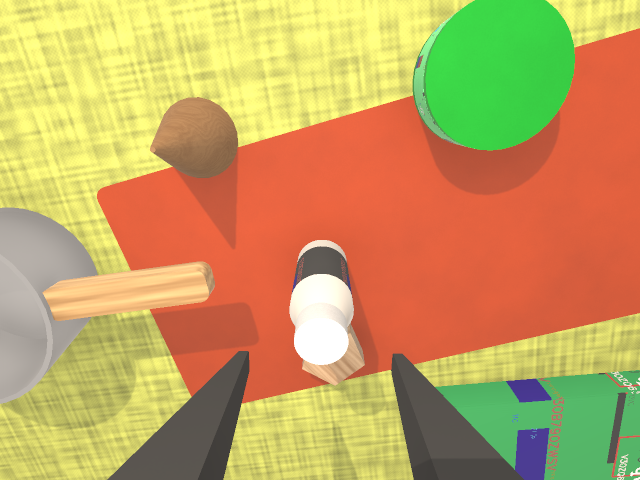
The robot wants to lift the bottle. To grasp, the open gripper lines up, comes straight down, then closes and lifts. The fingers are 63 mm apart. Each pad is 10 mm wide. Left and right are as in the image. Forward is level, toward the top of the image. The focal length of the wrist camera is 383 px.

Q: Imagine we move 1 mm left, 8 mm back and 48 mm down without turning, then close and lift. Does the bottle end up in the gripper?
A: Yes

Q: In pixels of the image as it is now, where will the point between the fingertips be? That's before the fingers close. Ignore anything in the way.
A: (318, 320)

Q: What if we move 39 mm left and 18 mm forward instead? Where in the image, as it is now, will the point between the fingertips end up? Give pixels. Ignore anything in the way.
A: (228, 325)

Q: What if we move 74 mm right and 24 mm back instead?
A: (482, 406)

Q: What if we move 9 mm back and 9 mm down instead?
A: (320, 365)

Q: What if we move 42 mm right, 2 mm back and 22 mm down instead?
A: (405, 337)
